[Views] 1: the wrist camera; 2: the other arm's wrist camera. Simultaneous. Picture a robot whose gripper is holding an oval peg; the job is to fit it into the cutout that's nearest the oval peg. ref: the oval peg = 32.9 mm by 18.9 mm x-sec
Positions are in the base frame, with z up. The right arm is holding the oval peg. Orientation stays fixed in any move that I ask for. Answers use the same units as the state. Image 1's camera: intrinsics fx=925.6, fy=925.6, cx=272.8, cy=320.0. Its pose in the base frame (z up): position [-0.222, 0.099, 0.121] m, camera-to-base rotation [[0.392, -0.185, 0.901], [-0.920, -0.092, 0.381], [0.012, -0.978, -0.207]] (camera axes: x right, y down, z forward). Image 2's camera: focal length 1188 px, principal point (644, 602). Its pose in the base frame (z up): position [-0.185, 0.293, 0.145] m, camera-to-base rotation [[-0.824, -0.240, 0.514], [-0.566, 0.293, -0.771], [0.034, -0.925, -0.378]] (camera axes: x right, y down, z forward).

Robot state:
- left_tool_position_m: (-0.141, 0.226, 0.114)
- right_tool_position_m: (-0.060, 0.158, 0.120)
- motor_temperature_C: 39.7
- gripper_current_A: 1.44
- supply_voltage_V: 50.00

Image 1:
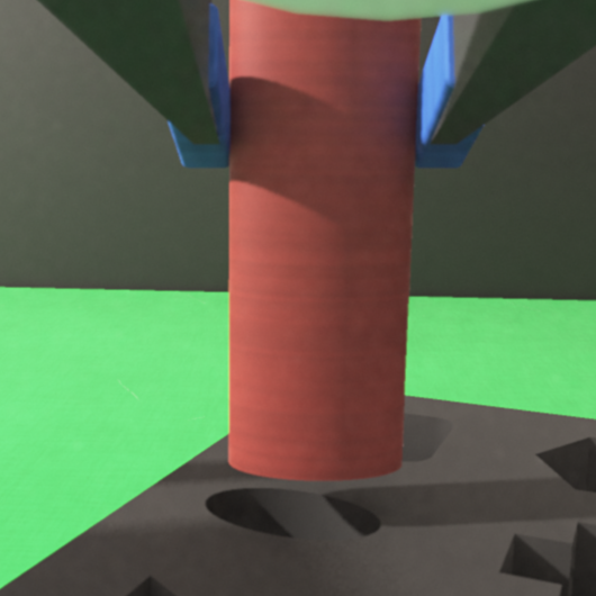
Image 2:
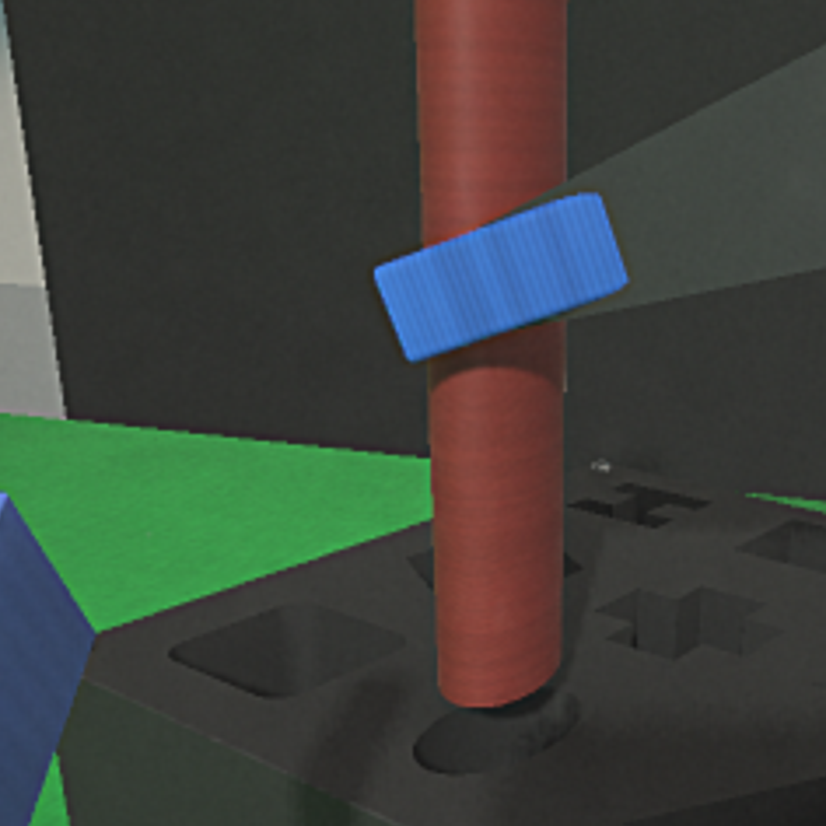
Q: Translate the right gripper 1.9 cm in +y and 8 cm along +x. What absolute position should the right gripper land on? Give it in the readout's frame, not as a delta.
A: (0.020, 0.177, 0.120)
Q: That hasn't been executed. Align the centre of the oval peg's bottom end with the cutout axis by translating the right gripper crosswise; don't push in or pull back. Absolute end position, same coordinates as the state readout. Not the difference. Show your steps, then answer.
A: Now at (-0.060, 0.158, 0.120)
Move by (-0.003, 0.004, 0.000)
x: -0.060 - 0.003 = -0.063
y: 0.158 + 0.004 = 0.162
z: 0.120 + 0.000 = 0.120
So: (-0.063, 0.162, 0.120)
